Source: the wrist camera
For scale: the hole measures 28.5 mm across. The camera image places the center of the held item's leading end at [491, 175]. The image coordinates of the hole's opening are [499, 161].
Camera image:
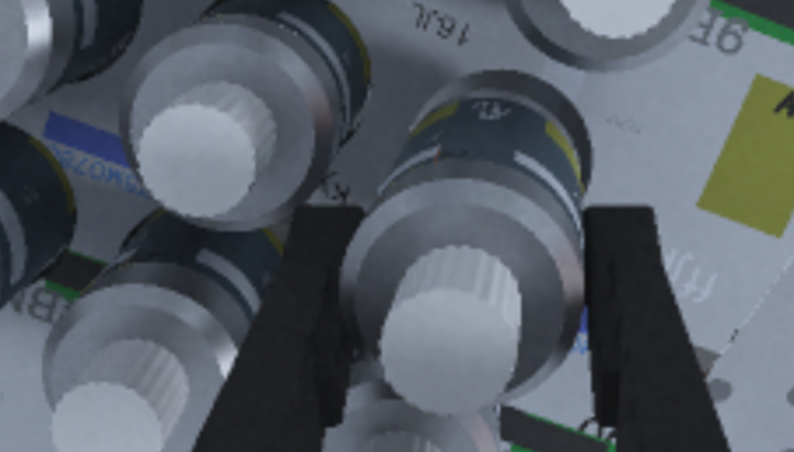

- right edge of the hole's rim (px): [592, 164]
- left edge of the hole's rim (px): [406, 157]
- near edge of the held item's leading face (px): [493, 100]
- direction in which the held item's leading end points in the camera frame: [0.05, -0.25, 0.97]
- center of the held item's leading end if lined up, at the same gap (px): [499, 174]
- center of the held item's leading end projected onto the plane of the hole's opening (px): [491, 161]

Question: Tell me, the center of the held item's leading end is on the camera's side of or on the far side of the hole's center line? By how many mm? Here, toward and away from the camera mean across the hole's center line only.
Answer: 0 mm

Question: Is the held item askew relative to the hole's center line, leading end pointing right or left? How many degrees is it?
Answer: right, 3.1°

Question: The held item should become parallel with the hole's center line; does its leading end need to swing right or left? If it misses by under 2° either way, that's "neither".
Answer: left
